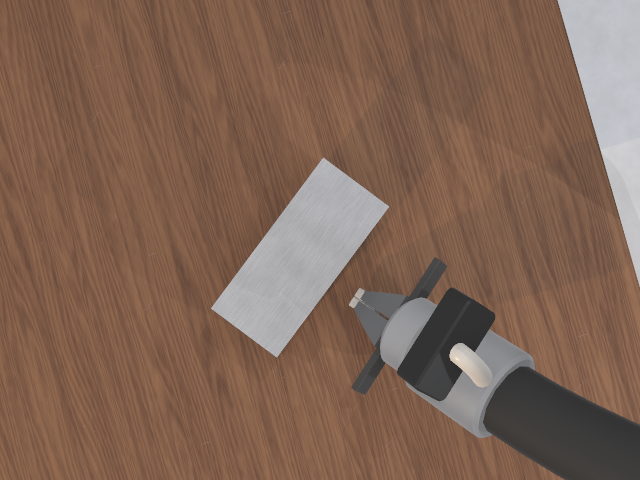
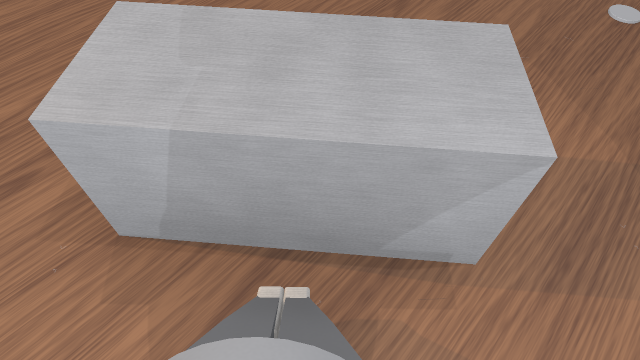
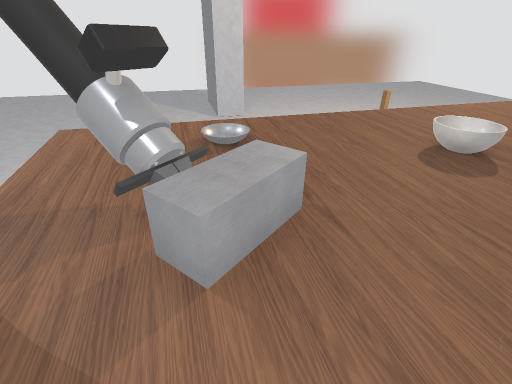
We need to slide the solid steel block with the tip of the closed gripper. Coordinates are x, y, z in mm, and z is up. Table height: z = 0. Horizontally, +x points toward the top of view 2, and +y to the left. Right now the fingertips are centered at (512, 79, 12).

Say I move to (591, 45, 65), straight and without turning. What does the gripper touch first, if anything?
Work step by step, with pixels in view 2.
Path of the gripper's tip: (284, 301) to (385, 23)
Height above the table: 12 mm to 65 mm
After 27 mm, a finger hits the solid steel block at (333, 211).
Answer: The solid steel block

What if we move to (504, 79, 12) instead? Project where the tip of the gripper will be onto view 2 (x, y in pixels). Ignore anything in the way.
(283, 326)

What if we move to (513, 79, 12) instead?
(284, 296)

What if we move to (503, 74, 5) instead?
(298, 333)

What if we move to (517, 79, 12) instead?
(285, 285)

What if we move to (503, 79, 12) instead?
(282, 328)
